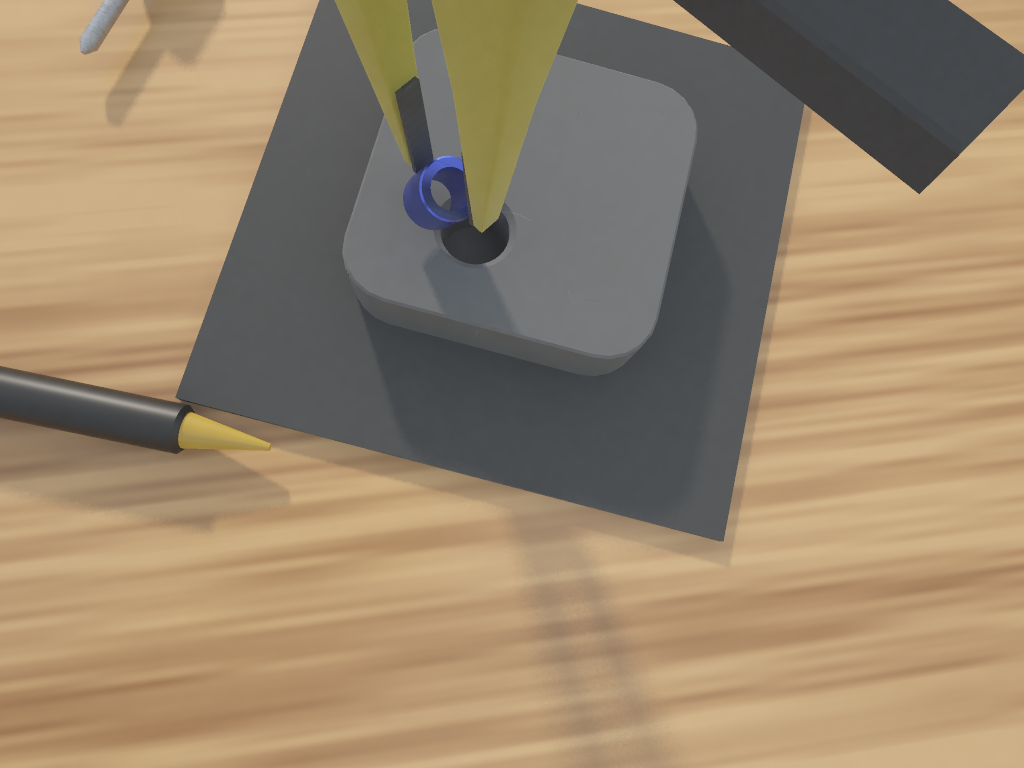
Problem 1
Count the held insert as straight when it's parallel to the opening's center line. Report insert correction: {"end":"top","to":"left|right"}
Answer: {"end":"top","to":"left"}
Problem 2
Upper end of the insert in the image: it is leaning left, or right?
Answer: right
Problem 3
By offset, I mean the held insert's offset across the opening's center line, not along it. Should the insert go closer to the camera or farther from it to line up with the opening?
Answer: Closer
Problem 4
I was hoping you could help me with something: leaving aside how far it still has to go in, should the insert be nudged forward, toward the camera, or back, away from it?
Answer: forward
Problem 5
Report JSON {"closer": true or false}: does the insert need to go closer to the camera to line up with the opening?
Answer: {"closer": true}
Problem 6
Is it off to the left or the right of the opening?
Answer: left
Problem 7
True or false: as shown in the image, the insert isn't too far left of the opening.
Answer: False
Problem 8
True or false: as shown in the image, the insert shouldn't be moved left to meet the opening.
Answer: True
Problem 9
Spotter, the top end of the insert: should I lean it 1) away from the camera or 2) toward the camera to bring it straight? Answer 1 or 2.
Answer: 1
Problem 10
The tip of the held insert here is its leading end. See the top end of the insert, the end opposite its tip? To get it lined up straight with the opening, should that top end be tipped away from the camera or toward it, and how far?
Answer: Away from the camera, 16.9 degrees.
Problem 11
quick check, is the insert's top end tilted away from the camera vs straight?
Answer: no
